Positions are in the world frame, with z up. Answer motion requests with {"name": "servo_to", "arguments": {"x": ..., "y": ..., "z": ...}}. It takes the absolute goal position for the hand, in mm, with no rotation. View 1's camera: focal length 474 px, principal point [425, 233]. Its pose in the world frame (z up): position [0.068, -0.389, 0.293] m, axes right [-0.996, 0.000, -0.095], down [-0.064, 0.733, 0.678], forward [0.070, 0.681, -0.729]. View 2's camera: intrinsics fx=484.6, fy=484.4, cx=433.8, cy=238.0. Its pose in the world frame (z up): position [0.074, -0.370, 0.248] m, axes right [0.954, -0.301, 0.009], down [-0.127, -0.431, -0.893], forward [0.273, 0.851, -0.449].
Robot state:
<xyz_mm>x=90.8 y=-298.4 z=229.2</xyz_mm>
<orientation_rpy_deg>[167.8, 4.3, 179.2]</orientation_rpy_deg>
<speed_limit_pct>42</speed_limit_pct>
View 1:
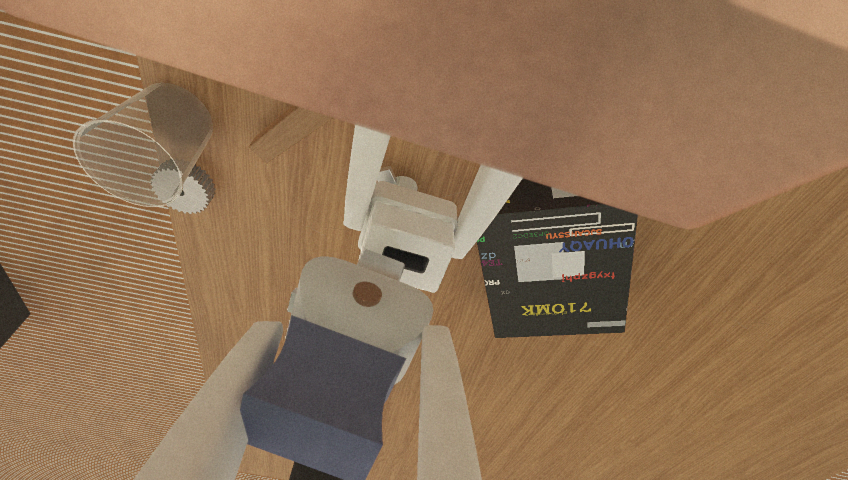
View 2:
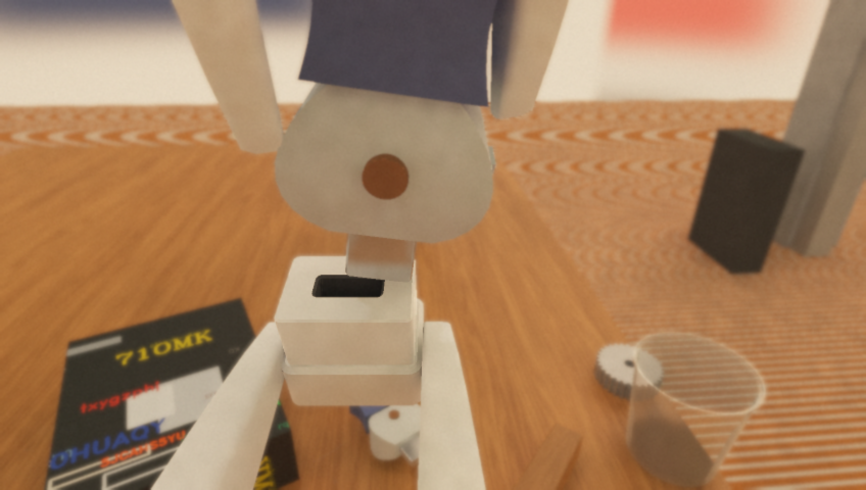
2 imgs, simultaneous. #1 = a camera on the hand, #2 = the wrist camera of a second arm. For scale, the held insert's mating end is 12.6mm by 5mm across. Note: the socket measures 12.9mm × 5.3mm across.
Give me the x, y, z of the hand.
x=90.8 y=-298.4 z=229.2
